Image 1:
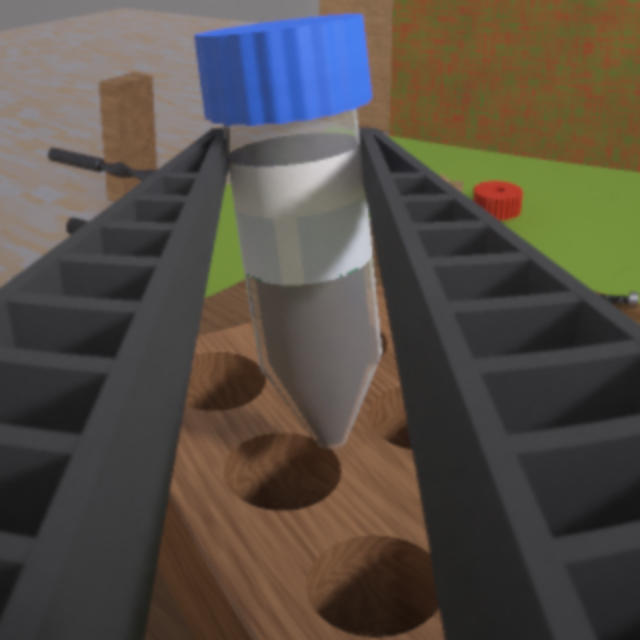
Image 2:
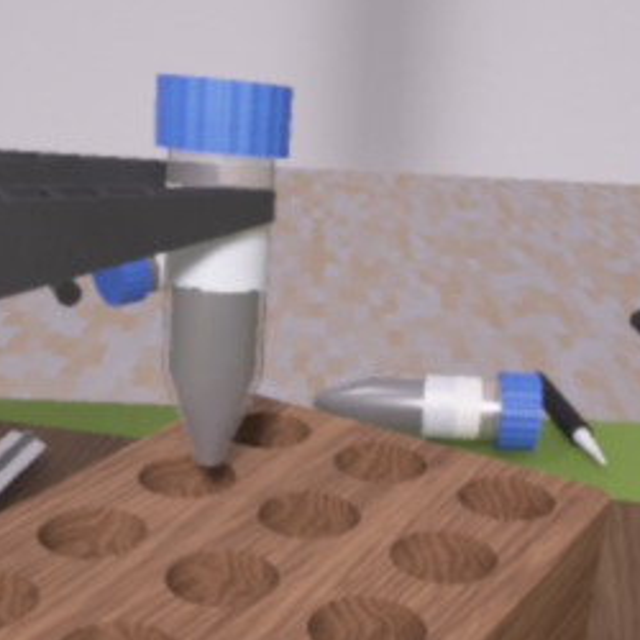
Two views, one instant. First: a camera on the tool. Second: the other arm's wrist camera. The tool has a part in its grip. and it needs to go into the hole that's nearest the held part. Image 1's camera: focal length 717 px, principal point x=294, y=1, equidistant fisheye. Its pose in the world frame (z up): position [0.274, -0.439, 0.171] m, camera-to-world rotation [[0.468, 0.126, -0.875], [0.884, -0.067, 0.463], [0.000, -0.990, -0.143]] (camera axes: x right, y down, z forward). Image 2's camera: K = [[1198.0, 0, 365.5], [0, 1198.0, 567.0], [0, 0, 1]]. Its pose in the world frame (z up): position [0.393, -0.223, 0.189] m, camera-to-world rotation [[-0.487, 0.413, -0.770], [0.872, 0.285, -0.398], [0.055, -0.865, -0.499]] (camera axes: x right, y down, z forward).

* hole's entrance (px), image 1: x=282, y=469
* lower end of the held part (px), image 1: x=331, y=441
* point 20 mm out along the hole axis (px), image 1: x=281, y=401
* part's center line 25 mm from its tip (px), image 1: x=318, y=339
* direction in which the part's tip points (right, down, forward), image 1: [0.12, 0.99, 0.02]
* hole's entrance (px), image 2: x=187, y=476
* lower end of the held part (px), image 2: x=208, y=462
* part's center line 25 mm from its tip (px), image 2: x=212, y=359
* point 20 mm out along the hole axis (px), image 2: x=185, y=401
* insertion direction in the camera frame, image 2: [-0.05, 0.86, 0.50]
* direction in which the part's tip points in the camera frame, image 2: [-0.09, 0.93, 0.35]
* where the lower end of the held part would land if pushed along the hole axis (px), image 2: x=208, y=491
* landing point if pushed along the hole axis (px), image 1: x=330, y=466

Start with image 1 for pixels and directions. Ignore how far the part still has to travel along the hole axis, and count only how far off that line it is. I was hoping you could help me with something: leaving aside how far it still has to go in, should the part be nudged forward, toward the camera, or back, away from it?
forward

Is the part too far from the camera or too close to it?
Too far from the camera, by 1.0 mm.

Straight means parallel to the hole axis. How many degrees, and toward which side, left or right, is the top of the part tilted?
7 degrees, left

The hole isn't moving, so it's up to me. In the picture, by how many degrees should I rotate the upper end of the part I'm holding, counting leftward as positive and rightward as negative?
-7°

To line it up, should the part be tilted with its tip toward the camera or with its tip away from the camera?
Tilt it 7° with its tip away from the camera.

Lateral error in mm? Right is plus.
10.0 mm

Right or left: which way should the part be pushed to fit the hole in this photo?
It should be pushed to the left.
